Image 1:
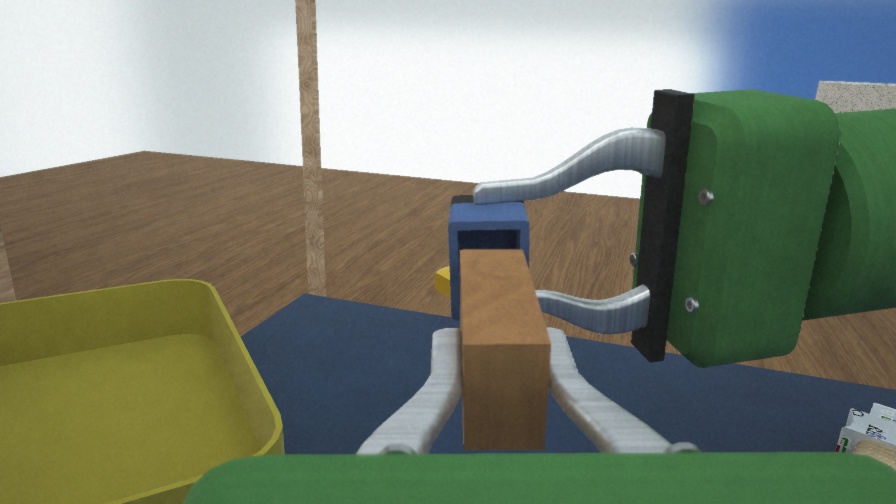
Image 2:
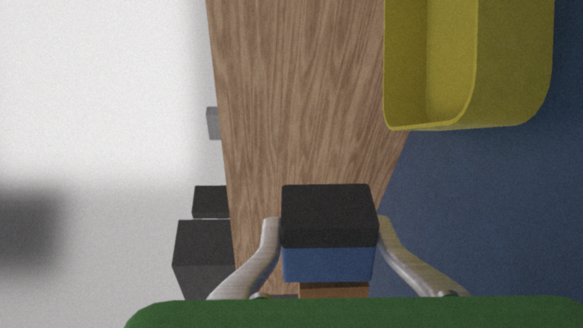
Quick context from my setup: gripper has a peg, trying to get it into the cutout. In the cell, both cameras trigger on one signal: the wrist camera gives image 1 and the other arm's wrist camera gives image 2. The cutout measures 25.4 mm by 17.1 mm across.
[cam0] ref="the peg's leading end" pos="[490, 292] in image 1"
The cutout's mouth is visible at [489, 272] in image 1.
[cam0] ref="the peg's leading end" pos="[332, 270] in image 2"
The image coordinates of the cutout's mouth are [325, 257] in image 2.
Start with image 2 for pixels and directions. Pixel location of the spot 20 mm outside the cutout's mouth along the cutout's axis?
[323, 291]
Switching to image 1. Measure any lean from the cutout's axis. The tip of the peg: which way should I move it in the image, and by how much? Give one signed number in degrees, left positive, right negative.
-2°
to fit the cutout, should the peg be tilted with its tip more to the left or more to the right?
right
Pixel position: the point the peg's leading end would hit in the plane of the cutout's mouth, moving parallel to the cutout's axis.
[489, 281]
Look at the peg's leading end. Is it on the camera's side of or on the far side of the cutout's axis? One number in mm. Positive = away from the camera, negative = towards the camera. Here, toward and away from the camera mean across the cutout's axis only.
2.7
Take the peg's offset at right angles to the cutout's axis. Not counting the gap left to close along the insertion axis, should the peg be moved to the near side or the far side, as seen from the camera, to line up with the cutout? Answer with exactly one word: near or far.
near
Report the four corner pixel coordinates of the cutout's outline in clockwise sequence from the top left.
[457, 230], [520, 229], [519, 312], [459, 313]
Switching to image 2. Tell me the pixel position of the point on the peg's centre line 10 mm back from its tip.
[331, 287]
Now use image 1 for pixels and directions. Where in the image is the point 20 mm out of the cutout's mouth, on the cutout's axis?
[491, 305]
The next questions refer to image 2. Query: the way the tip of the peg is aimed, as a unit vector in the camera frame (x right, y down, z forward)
[-0.02, -0.84, -0.54]
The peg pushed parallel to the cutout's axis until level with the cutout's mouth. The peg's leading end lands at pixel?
[332, 257]
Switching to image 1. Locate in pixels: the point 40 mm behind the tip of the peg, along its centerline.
[502, 375]
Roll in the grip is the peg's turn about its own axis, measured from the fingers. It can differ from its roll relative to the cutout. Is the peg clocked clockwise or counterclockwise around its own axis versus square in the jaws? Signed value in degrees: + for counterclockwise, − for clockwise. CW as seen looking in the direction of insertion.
0
